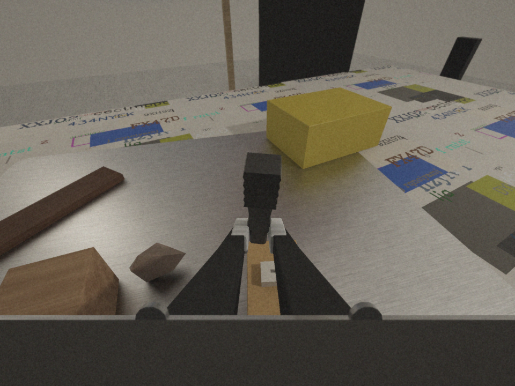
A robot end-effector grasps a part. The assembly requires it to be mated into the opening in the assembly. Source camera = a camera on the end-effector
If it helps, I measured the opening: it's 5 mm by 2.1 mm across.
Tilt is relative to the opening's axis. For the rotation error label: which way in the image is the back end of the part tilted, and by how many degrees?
Right, 2.8°
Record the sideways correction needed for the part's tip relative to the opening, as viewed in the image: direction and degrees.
Right, 2.8°
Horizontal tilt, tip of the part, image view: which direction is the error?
Left
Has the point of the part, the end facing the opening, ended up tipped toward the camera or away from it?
Away from it
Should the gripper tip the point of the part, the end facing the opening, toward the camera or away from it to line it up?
Toward the camera
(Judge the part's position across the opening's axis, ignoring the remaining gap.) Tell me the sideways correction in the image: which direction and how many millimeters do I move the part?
Right, 10 mm
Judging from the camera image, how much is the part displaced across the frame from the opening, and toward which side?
10 mm toward the left
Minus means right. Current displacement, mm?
10 mm
